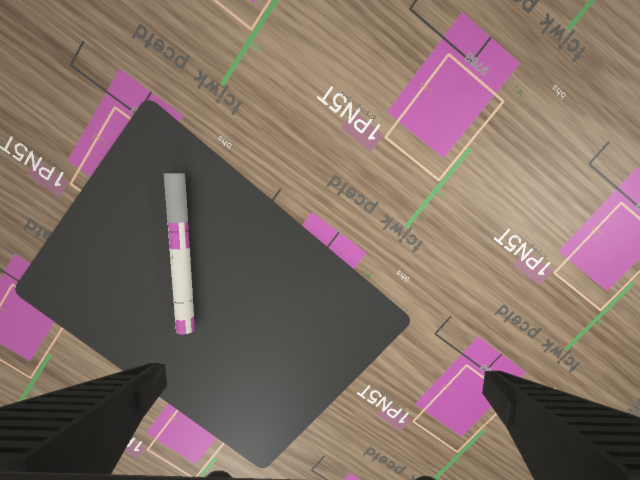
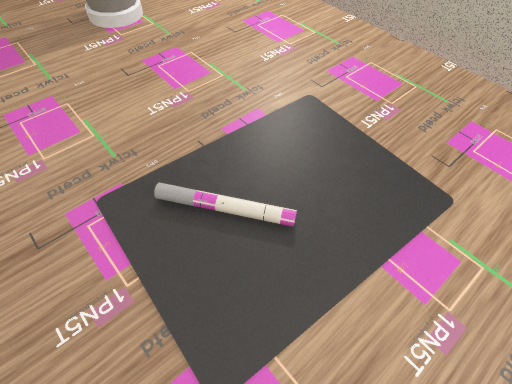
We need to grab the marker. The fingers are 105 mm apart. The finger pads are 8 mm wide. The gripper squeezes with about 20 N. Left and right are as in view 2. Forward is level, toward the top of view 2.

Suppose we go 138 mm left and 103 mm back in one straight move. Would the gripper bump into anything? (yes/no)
no
